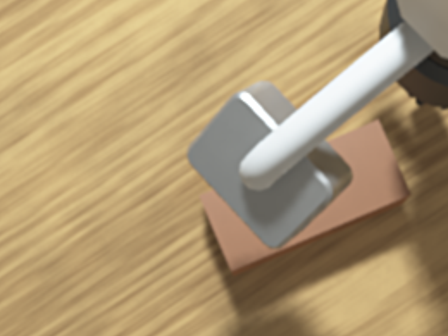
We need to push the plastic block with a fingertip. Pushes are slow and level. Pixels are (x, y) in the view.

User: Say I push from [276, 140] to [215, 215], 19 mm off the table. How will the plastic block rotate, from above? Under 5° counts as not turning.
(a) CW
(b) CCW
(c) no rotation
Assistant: b
